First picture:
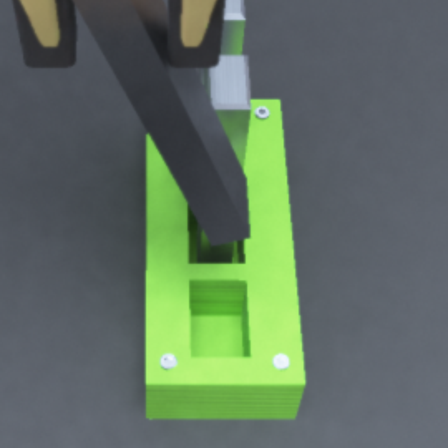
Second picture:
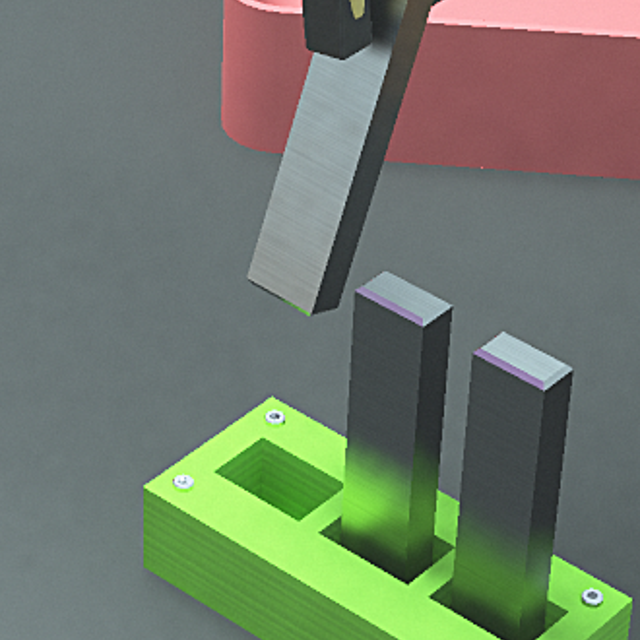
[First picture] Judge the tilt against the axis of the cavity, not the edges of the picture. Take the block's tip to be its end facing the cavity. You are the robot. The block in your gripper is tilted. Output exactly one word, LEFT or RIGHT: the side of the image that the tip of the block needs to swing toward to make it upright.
LEFT
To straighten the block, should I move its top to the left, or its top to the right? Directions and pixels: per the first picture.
Top to the right
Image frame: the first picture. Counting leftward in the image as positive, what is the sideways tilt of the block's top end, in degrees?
20°
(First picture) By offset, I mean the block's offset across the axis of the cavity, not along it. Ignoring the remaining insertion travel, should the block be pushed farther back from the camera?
No.
